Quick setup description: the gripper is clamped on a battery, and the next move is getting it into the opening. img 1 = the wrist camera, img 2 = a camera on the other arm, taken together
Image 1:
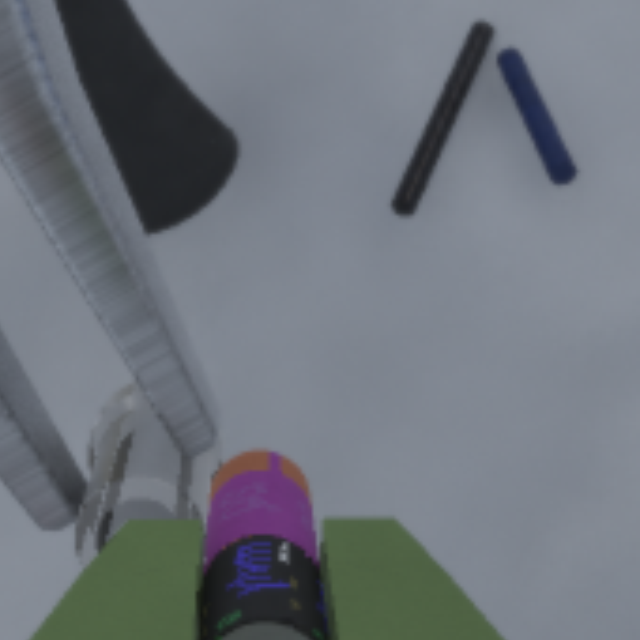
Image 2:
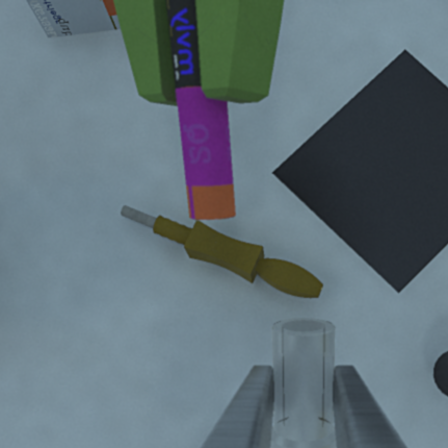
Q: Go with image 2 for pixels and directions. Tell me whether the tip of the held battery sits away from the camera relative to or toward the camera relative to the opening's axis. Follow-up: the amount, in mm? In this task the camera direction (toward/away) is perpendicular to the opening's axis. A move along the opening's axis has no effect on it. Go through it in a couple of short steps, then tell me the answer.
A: Image 2: tip at (212, 217), opening at (303, 325)
Image 1: tip at (259, 497), opening at (140, 540)
Let g be the gap along the axis, d the offset away from image 2's camera, and s the offset to the right in image 2
s ≈ -21.1 mm
In image 2 it looks 24.4 mm out along the axis: 0.96 g + 0.27 d + 0.02 s = 24.4
In image 1 it looks 11.4 mm across the axis (right is positive): 0.7 d - 0.71 s = 11.4
Solving: g = 27.3 mm, d = -5.1 mm
Answer: 5.1 mm toward
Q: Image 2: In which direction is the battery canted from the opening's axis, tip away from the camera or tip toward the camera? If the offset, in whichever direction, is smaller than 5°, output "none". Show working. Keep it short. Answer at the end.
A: Tip at (212, 217)
30 mm back along its center line: (199, 66)
If it were straight, that would be at (204, 67)
The difference has a component of 1.3 px toward the camera
At about 0.99 px/mm, that's 1.3 / 0.99 = 1.3 mm
Its tail end leans asin(1.3 / 30) = 2° that way, so its tip points away from the camera
Answer: none
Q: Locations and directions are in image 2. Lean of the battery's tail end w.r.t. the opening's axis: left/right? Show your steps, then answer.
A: Tip at (212, 217)
30 mm back along its center line: (199, 66)
If it were straight, that would be at (204, 67)
The difference has a component of 4.6 px left
At about 4.89 px/mm, that's 4.6 / 4.89 = 0.9 mm
Its tail end leans asin(0.9 / 30) = 2° that way, so its tip points right
Answer: left
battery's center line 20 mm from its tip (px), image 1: (261, 567)
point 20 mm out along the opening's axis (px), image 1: (127, 612)
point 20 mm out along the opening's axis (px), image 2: (303, 246)
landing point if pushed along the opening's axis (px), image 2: (219, 333)
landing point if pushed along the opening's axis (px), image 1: (258, 415)
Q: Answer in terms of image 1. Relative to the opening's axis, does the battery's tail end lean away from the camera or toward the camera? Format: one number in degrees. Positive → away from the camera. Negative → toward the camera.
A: -3
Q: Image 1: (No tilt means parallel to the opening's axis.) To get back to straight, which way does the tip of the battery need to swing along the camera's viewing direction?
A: Toward the camera
